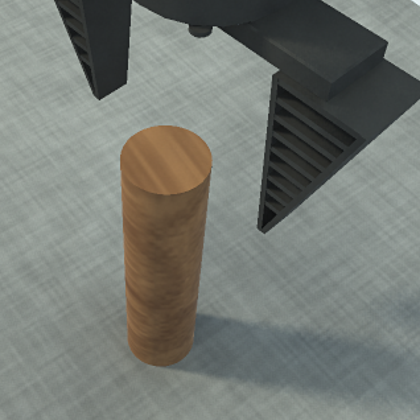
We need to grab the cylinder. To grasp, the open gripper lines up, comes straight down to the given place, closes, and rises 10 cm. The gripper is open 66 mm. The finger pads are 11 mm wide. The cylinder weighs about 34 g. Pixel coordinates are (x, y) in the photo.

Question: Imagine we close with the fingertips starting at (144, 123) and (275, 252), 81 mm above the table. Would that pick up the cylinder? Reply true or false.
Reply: false
